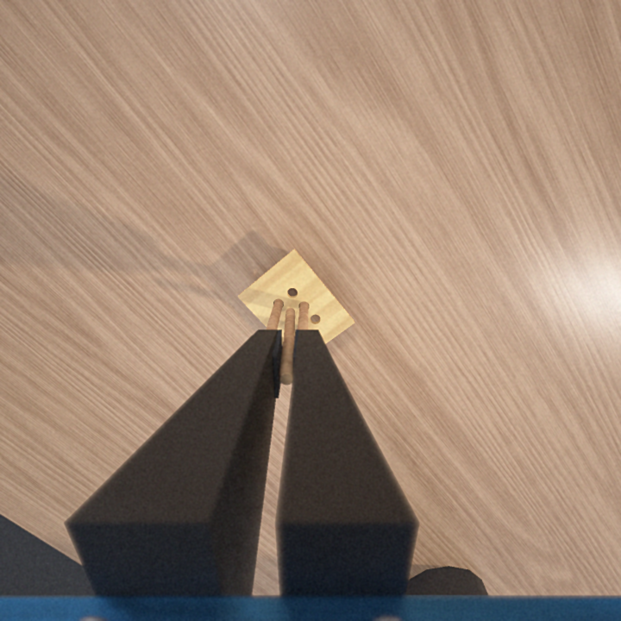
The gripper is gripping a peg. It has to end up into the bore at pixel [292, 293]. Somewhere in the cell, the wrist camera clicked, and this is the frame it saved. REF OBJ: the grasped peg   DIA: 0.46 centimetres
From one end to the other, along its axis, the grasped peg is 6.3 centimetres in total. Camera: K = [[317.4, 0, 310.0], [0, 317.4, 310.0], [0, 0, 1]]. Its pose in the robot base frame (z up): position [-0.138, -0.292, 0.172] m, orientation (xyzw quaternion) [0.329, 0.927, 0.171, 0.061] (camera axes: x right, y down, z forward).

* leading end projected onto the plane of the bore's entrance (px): (290, 309)
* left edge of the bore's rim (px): (287, 292)
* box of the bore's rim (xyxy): [287, 287, 297, 298]

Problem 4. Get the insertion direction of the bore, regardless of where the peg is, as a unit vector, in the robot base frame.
[0.00, 0.00, -1.00]

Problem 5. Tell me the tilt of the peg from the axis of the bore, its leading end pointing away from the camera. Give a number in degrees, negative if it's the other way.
1

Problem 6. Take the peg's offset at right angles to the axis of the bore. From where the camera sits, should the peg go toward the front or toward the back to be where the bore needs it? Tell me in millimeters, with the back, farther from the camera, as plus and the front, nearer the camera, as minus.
-8.9 mm

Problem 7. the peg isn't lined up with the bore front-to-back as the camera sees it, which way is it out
back, away from the camera
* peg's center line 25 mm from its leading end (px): (289, 331)
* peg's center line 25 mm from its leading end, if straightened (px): (287, 332)
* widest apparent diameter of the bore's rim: 11 px
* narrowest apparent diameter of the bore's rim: 10 px

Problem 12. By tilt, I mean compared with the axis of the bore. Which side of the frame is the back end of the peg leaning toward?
Right

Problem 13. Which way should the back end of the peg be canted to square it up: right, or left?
It should be canted left.
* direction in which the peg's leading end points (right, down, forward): [-0.04, -0.34, 0.94]
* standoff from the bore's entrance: 3.3 mm
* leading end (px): (290, 311)

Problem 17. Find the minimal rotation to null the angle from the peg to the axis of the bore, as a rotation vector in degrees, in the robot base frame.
[1, 2, 0]

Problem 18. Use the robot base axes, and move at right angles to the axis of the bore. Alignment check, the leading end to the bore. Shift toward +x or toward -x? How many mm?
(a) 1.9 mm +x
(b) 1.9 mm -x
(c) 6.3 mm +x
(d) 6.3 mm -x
d
